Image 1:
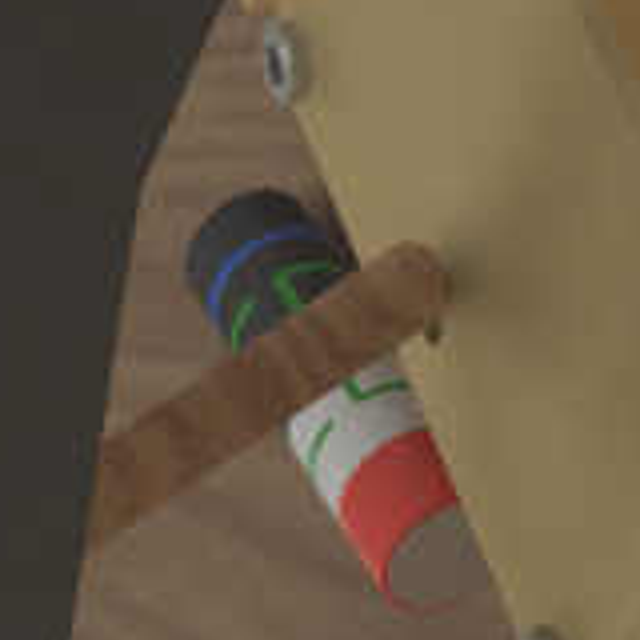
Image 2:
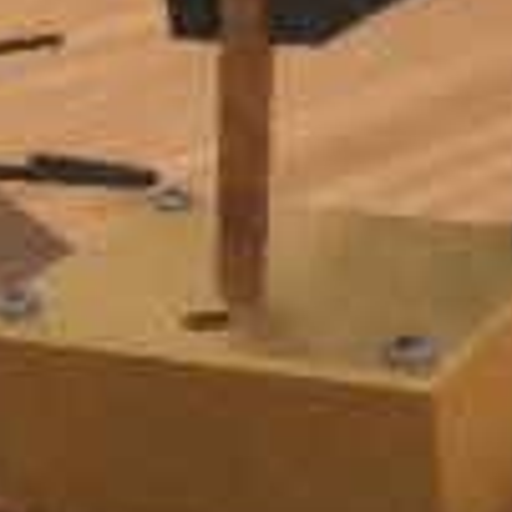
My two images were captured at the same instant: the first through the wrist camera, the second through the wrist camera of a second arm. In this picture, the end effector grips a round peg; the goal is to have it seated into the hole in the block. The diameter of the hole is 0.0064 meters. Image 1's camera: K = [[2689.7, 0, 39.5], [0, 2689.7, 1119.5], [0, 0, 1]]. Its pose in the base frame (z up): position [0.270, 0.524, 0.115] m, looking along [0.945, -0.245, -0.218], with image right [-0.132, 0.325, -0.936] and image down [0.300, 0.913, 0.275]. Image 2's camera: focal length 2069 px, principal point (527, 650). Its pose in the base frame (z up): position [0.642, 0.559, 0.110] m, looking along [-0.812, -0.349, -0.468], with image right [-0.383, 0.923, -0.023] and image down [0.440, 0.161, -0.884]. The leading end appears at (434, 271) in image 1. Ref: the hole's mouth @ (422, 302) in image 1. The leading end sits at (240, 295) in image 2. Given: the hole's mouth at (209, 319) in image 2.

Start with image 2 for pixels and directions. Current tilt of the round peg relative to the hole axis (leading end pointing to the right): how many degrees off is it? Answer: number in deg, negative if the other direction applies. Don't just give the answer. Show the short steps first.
Leading end at (240, 295)
30 mm back along its center line: (246, 83)
If it were straight, that would be at (207, 54)
The difference has a component of 33.5 px to the right
At about 8.83 px/mm, that's 33.5 / 8.83 = 3.8 mm
Its tail end leans asin(3.8 / 30) = 7° that way, so its leading end points to the left
Final answer: -7
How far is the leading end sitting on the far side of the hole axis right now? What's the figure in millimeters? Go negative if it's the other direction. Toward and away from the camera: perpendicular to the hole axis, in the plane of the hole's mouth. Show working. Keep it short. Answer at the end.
Image 2: leading end at (240, 295), hole at (209, 319)
Image 1: leading end at (434, 271), hole at (422, 302)
Let g be the gap along the axis, d the offset away from image 2's camera, and s the offset to the right in image 2
s ≈ 4.2 mm
In image 2 it looks 2.4 mm out along the axis: 0.92 g + 0.38 d = 2.4
In image 1 it looks -1.8 mm across the axis (down is positive): -0.88 d + 0.48 s = -1.8
Solving: g = 0.8 mm, d = 4.3 mm
Final answer: +4.3
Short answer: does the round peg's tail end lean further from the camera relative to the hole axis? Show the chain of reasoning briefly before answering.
If it were straight, the round peg would be seen about 68° from end-on
It's seen about 53° from end-on
Its tail end leans 68 - 53 = 15° nearer to the camera, so its leading end points further from the camera
Final answer: no
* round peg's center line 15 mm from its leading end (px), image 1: (260, 387)
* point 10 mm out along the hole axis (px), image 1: (296, 337)
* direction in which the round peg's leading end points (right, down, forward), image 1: [0.83, -0.56, 0.04]
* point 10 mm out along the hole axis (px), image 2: (197, 241)
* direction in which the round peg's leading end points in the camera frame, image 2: [-0.12, 0.68, 0.72]
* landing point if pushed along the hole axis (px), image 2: (241, 301)
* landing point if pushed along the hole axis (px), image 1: (444, 268)
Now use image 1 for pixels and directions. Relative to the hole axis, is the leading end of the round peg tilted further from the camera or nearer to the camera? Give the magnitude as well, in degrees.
1° nearer
